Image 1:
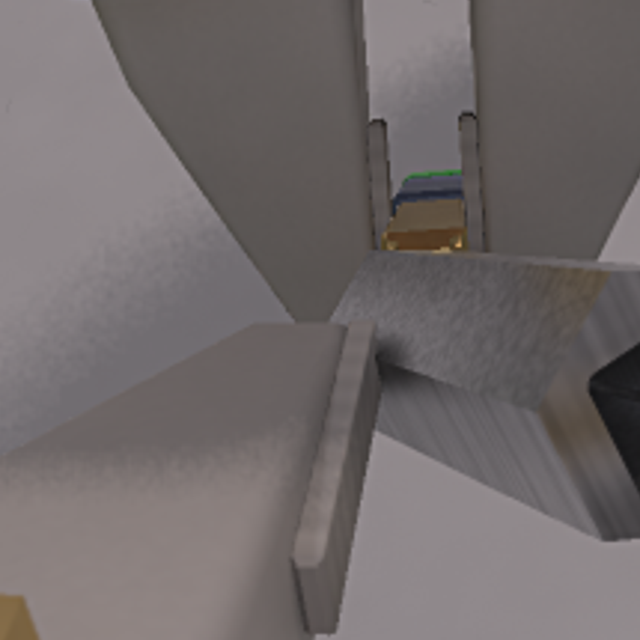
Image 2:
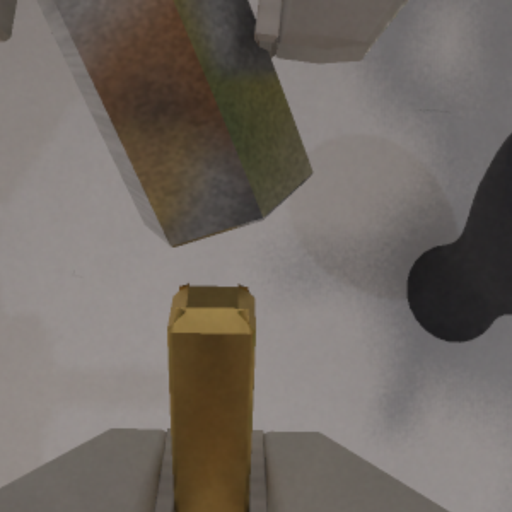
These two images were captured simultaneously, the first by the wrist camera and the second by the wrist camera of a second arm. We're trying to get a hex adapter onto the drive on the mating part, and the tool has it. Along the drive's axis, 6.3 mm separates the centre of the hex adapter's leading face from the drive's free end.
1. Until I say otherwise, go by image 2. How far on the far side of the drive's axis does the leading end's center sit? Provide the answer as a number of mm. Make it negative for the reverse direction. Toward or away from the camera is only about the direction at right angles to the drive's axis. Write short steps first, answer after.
Leading end at (227, 202), drive at (212, 296)
Gap along the axis ≈ 6.3 mm
Pushed straight on, it lands at (226, 278)
Its miss has a component of 18.3 px away from the camera
Scale that way ≈ 5.61 px/mm
Offset = 18.3 / 5.61 = 3.3 mm
So: +3.3

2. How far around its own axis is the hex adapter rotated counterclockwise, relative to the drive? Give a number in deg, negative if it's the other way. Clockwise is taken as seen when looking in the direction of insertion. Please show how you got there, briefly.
Across its leading end, its midline runs from (158, 238) to (293, 168)
Matched to the drive, that would run from (155, 228) to (302, 176)
So it's rolled about 23° counterclockwise
So: +23

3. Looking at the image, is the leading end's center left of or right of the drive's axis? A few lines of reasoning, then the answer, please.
Leading end at (227, 202), drive at (212, 296)
Gap along the axis ≈ 6.3 mm
Pushed straight on, it lands at (226, 278)
Its miss has a component of 13.5 px right
Scale that way ≈ 13.25 px/mm
Offset = 13.5 / 13.25 = 1.0 mm
So: right

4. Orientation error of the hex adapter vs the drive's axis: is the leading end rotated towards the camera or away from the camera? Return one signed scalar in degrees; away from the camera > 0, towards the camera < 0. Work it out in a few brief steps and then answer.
If it were straight, the hex adapter would be seen about 72° from end-on
It's seen about 71° from end-on
Its back end leans 72 - 71 = 1° towards the camera, so its leading end points away from the camera
So: +1

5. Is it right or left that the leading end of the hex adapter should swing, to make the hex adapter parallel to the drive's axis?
left

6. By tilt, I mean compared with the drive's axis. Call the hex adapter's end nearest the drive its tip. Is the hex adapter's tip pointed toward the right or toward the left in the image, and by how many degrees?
Toward the right, 22°
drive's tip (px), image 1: (426, 276)
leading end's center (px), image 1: (414, 337)
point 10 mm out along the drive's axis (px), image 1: (423, 296)
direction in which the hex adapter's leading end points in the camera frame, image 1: [-0.49, -0.04, 0.87]
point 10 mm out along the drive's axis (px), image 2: (213, 165)
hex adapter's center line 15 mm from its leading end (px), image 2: (146, 15)
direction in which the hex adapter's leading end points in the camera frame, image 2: [0.36, 0.75, 0.56]
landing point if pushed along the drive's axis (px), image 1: (416, 322)
